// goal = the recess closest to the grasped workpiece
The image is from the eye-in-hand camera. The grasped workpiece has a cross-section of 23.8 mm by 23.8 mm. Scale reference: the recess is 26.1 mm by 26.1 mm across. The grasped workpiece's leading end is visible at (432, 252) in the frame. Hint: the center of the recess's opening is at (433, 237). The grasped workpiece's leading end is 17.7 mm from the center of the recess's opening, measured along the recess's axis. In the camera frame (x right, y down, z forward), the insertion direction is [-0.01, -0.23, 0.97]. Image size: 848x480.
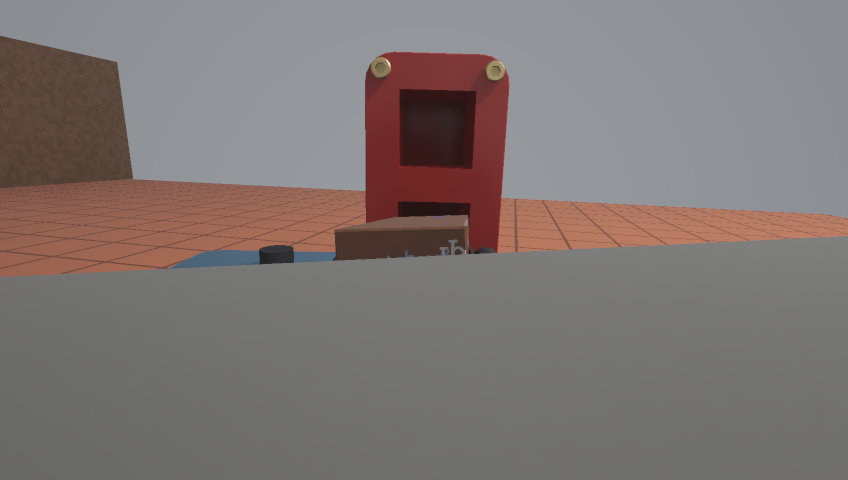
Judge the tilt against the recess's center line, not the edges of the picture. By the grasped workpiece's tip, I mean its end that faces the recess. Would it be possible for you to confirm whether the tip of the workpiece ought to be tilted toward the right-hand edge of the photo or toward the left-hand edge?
It ought to be tilted toward the left-hand edge.
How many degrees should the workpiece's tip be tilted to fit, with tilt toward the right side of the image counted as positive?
-7°
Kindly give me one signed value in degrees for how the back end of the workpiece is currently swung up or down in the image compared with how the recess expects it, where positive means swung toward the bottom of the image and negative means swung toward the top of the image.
-7°
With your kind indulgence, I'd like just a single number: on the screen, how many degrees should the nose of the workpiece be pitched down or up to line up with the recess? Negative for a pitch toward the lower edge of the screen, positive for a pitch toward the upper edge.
+7°
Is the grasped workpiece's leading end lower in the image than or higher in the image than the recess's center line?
Lower
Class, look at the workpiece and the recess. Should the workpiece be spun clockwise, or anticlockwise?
clockwise
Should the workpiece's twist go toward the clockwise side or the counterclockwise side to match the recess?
clockwise
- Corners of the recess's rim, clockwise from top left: (398, 201), (470, 203), (466, 272), (397, 270)
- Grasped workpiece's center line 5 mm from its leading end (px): (430, 254)
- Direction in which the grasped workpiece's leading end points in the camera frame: [0.12, -0.10, 0.99]
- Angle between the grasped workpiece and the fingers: 17°
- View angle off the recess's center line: 13°
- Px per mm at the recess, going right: 2.7
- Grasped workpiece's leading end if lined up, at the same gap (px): (434, 249)
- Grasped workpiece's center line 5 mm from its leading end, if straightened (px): (432, 256)
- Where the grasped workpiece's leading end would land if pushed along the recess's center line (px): (430, 240)
